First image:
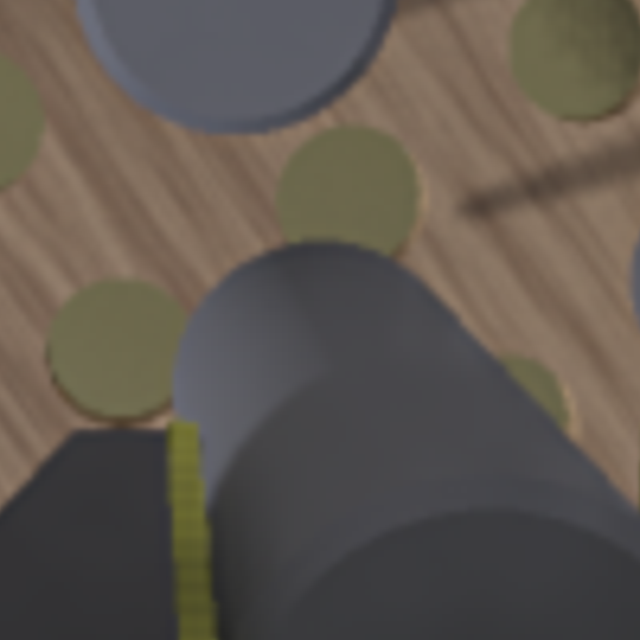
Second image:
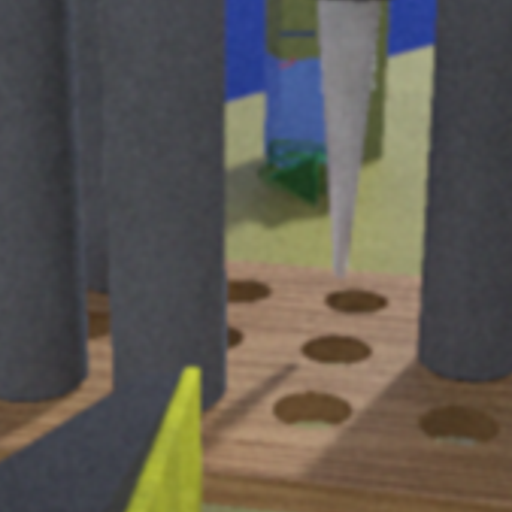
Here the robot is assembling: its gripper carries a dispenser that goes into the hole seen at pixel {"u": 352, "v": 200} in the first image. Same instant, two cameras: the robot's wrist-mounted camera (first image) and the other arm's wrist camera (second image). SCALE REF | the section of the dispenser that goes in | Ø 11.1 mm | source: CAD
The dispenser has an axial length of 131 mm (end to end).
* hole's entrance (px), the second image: [336, 349]
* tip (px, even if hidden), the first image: [274, 286]
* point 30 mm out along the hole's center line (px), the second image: [341, 191]
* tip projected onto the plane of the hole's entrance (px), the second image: [338, 329]
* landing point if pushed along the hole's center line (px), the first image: [267, 271]

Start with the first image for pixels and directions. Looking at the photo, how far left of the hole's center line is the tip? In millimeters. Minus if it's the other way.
7.2

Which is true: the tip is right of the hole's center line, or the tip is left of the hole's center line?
left
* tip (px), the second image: [340, 275]
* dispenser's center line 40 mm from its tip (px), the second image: [347, 61]

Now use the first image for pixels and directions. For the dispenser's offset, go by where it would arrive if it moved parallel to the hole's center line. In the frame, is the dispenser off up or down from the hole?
down

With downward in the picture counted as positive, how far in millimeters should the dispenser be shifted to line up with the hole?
-6.2 mm
